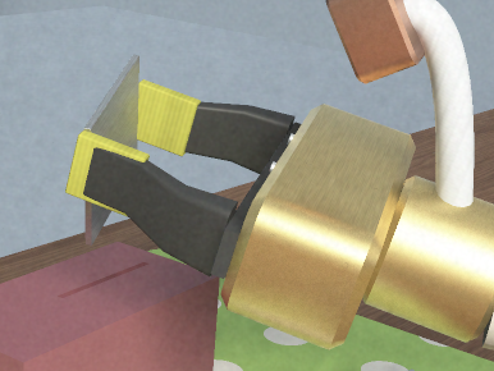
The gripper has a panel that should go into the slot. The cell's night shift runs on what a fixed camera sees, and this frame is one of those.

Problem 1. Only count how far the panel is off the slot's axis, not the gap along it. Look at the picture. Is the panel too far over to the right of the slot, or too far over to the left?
right
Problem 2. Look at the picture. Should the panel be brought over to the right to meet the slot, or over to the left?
left
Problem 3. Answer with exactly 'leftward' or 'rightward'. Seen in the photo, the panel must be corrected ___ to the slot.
leftward
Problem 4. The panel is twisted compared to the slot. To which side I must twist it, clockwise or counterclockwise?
Clockwise
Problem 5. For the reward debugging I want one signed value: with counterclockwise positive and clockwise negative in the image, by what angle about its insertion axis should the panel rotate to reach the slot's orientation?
-22°
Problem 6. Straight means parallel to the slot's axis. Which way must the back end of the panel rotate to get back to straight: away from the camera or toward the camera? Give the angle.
Away from the camera, 20°
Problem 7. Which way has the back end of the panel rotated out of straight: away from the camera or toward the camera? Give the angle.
Toward the camera, 20°
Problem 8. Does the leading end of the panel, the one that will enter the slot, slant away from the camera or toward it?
away
